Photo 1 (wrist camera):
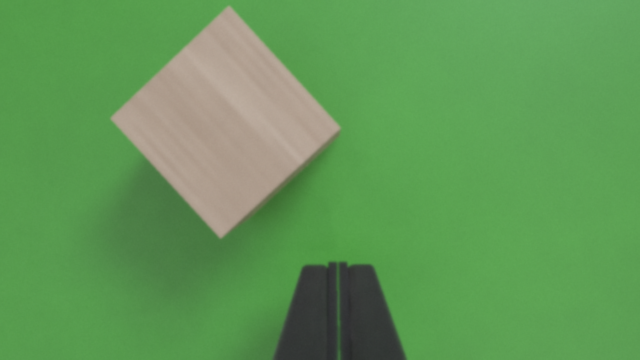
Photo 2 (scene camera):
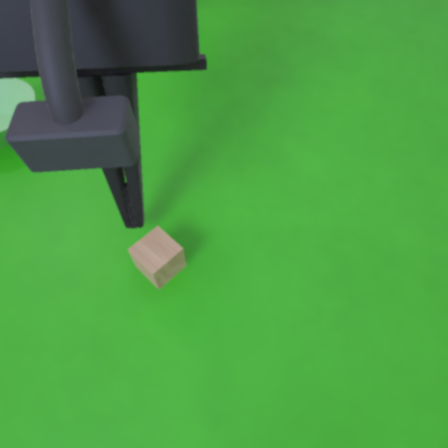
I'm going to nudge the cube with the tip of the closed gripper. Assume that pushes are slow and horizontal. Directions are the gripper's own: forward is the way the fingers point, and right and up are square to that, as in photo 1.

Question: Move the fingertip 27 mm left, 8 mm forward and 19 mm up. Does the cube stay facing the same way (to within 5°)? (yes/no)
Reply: no

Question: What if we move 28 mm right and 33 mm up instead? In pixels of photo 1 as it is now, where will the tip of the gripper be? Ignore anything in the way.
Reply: [503, 113]

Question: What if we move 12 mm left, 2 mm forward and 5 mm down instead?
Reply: [278, 295]

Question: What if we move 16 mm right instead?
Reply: [419, 279]
